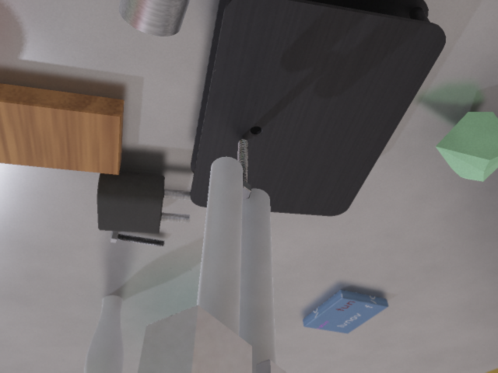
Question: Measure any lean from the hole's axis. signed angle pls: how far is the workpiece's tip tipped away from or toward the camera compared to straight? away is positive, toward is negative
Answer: +7°

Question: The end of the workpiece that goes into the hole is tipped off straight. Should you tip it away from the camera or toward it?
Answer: toward

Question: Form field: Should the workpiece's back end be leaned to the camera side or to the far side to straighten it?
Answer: The back end should be leaned 7° to the far side.

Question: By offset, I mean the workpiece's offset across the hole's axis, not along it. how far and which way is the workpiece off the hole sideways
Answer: 5.6 mm left

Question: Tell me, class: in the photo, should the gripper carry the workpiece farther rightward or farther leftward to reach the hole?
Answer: It should carry it farther rightward.

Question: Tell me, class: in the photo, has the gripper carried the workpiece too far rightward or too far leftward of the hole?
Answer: It has carried it too far leftward.

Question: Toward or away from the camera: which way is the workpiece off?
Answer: Away from the camera

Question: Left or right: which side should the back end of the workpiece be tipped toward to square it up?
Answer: Right

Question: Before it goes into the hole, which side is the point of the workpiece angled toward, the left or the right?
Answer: It's angled toward the right.

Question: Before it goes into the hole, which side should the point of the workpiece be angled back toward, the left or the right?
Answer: It should be angled back toward the left.
